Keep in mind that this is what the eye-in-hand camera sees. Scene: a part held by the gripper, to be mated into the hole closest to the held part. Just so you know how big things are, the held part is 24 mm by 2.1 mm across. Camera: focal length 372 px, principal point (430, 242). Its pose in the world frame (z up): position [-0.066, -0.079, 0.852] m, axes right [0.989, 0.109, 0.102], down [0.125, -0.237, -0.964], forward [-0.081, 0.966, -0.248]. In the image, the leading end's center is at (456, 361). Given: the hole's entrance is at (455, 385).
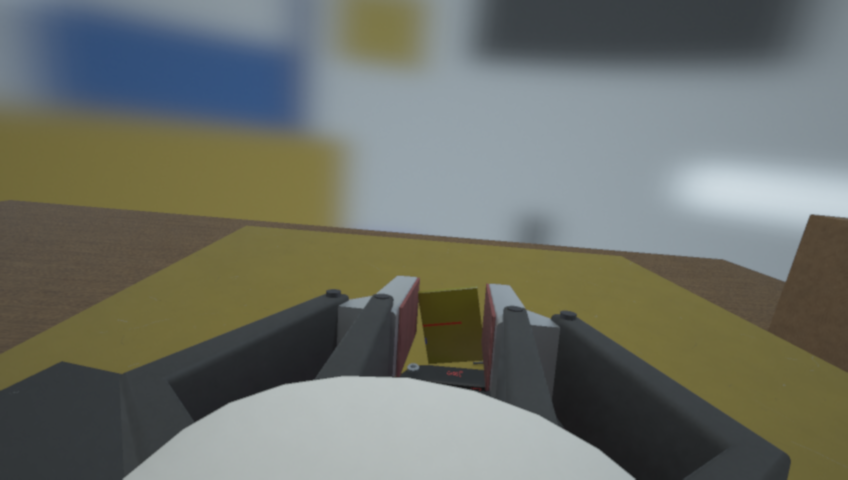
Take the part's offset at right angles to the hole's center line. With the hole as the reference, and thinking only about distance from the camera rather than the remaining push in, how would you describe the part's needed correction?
Closer to the camera
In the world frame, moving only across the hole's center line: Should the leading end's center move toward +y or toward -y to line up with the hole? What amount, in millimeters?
-y, 2.5 mm
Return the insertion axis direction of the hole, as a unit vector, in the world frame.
[0.07, 0.00, -1.00]
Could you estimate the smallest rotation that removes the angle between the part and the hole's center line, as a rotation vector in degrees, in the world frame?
[0, 10, 0]
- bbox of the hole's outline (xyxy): [424, 380, 486, 391]
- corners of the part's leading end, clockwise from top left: (428, 361), (485, 358), (485, 360), (428, 364)
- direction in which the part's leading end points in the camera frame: [0.14, 0.97, 0.22]
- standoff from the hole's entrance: 9.8 mm
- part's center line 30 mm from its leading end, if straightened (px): (460, 293)
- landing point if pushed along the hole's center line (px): (455, 382)
